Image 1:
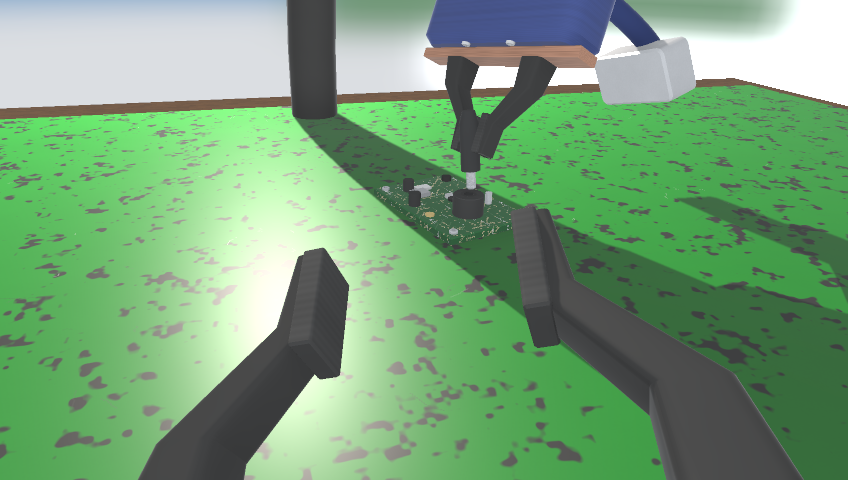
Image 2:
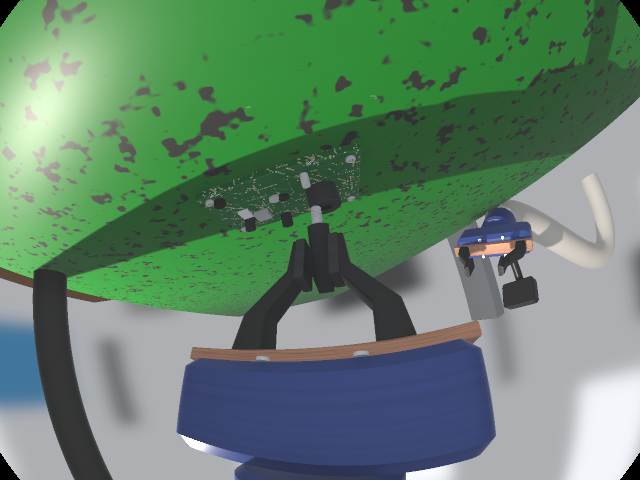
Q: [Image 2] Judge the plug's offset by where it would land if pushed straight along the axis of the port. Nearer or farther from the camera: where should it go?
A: farther

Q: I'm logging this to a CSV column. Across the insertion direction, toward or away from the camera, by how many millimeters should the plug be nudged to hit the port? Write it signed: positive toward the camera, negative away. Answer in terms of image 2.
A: -6

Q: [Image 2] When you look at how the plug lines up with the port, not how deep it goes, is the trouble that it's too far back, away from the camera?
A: No

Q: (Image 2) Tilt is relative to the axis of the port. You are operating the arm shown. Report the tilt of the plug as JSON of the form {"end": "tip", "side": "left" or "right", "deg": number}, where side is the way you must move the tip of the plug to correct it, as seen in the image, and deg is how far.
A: {"end": "tip", "side": "left", "deg": 6.8}

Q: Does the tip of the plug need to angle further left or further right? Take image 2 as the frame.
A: Further left

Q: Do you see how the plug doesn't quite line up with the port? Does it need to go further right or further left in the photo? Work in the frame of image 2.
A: It needs to go further right.

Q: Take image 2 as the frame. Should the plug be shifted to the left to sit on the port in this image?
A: No

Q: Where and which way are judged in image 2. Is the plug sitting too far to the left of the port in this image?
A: Yes
